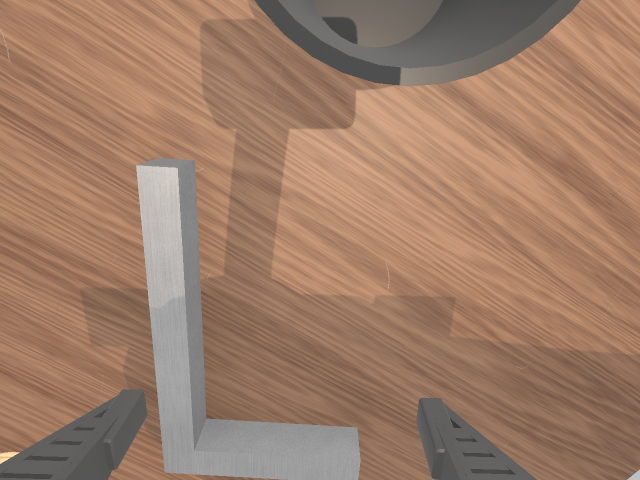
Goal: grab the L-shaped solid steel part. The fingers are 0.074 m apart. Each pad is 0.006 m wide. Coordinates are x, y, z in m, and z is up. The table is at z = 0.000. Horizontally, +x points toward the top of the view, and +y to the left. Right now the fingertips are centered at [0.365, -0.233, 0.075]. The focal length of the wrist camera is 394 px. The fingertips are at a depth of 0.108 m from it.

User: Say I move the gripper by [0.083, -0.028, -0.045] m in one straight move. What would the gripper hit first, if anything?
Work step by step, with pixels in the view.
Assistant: Path of the gripper's tip: [281, 406] to [378, 86]
Height above the table: 0.075 m to 0.030 m
Nothing is in the way.
Answer: Nothing

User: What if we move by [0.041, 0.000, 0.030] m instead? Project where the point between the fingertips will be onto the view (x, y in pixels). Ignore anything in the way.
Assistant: [254, 341]

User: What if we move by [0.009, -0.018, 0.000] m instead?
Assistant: [348, 380]
